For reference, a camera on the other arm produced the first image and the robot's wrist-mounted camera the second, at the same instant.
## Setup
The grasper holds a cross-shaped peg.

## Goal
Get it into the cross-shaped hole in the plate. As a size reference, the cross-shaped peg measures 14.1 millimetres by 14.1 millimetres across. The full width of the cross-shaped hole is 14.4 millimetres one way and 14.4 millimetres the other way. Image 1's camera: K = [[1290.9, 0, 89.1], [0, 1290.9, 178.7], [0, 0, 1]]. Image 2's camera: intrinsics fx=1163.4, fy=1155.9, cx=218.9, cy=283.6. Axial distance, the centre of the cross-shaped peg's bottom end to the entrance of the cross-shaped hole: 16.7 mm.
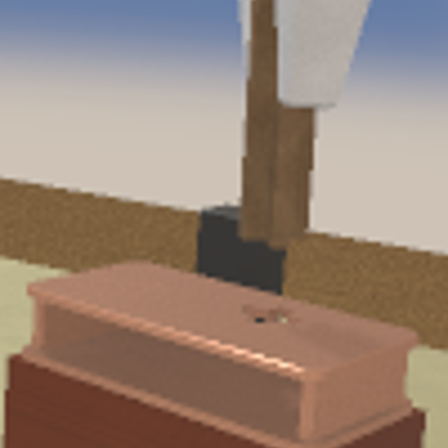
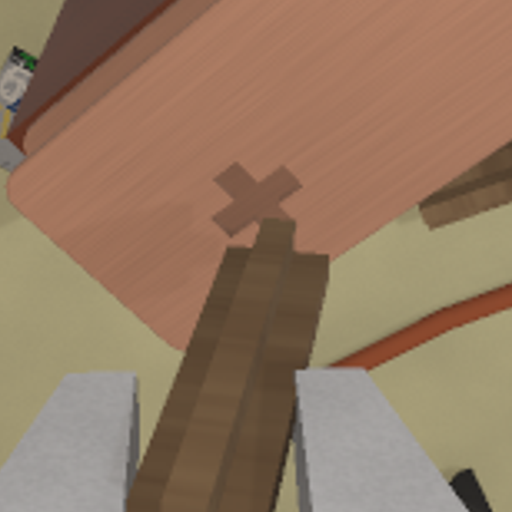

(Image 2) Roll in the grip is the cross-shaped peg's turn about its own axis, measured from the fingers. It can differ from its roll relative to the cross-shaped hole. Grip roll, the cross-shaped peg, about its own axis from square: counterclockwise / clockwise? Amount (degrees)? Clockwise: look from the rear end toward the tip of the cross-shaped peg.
Clockwise, 1°

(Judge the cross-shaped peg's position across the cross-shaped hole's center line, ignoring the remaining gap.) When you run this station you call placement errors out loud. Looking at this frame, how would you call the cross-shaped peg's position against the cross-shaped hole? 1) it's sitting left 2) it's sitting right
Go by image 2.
2

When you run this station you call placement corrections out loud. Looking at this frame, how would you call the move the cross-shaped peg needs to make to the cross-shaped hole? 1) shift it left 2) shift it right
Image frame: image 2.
1

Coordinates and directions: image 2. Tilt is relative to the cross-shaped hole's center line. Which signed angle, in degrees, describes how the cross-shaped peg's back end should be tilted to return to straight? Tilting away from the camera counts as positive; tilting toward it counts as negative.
+3°

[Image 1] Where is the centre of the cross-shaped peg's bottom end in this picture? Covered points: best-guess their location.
[272, 235]

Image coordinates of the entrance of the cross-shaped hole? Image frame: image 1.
[270, 314]

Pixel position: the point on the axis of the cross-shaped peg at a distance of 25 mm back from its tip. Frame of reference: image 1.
[280, 124]

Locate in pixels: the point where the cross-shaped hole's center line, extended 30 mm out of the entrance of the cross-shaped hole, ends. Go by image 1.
[282, 178]

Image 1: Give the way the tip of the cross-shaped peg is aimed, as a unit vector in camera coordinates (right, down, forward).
[-0.02, 0.95, 0.32]

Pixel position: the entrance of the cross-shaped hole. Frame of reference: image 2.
[256, 202]

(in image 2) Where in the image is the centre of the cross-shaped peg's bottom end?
[278, 263]

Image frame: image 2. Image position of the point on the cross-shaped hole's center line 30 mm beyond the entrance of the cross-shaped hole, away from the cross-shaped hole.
[250, 321]

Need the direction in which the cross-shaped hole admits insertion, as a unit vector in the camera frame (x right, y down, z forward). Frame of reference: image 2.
[0.05, -0.57, 0.82]

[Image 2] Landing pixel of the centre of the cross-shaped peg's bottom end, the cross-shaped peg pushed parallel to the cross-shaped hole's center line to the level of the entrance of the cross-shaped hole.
[278, 202]

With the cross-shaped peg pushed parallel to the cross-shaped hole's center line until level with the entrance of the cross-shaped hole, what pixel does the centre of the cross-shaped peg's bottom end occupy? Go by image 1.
[266, 310]
